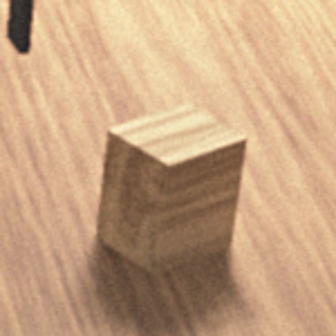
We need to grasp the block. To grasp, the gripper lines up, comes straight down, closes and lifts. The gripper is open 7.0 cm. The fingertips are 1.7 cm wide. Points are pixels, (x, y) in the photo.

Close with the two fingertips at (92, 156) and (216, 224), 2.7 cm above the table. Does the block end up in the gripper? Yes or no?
Yes
